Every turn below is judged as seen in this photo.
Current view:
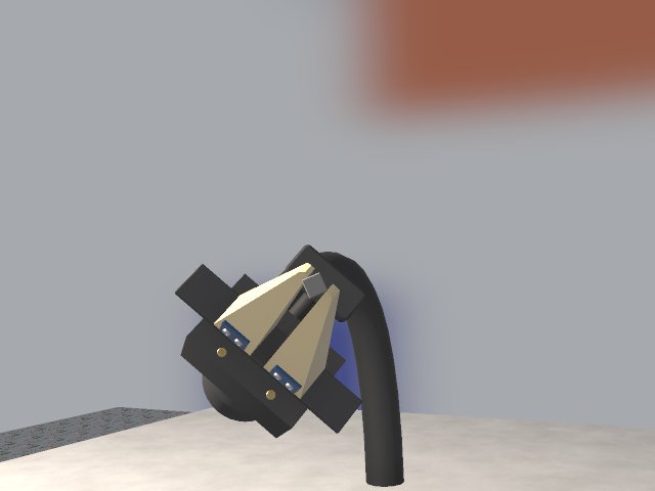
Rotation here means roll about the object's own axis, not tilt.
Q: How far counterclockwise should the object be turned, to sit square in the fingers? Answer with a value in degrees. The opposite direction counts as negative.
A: 26

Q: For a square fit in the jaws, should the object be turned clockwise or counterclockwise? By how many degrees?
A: 26° counterclockwise
